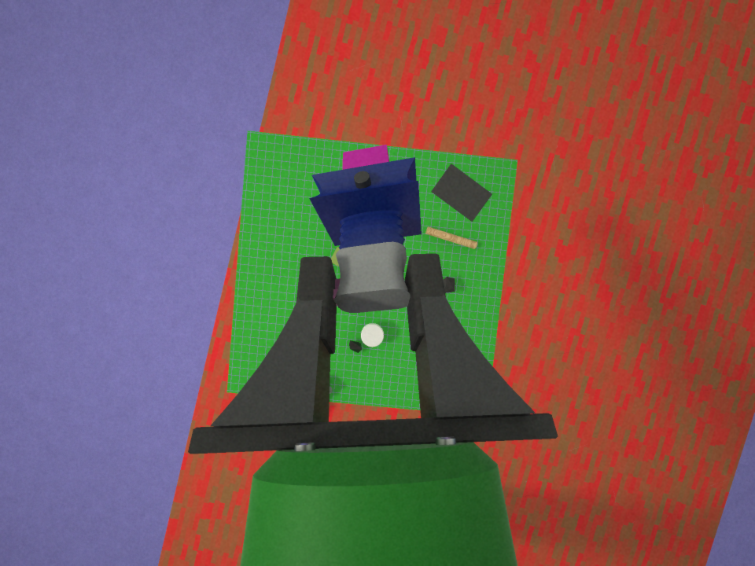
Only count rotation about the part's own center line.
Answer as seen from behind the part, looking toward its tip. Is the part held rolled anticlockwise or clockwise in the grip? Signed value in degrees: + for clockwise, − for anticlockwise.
-10
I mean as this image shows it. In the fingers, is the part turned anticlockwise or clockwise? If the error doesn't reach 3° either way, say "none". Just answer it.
anticlockwise
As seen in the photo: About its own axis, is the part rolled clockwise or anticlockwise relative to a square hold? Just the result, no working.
anticlockwise
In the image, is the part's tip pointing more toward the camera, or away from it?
away
